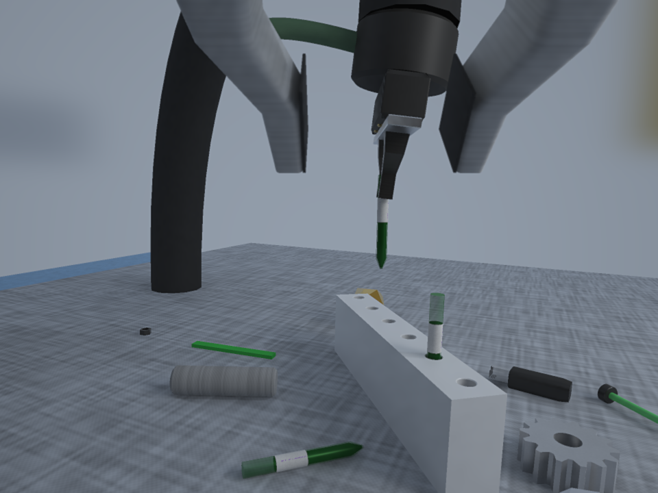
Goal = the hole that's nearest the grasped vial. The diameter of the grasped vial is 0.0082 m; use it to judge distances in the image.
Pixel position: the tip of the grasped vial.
[381, 268]
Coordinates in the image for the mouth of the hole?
[388, 320]
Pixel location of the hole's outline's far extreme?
[388, 318]
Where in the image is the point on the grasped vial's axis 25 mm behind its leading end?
[382, 235]
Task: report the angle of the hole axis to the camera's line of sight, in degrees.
73
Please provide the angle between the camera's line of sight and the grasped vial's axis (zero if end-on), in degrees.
86
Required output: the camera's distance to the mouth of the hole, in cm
34.2 cm
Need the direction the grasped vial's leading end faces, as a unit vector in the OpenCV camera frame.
[-0.02, 1.00, 0.03]
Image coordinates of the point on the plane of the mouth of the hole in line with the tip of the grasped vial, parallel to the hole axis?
[378, 320]
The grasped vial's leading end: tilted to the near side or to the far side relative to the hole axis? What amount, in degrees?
6° to the near side
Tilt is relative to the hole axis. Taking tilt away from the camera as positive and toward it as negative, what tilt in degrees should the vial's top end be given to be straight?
-6°
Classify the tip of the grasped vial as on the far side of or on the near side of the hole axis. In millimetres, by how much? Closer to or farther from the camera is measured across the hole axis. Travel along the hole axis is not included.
Hard to tell from this view: somewhere between 2.0 mm to the near side and 9.0 mm to the far side. A closer look or another angle would help.
